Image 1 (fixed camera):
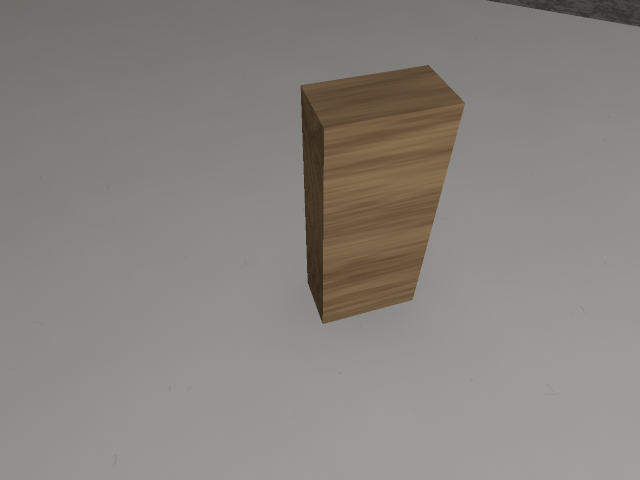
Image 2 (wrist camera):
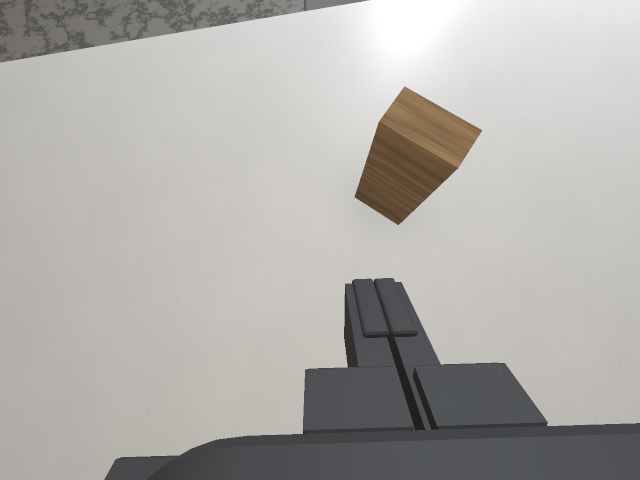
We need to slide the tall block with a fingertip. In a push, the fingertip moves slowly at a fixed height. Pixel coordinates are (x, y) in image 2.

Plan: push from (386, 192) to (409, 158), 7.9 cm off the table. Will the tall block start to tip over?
Yes.
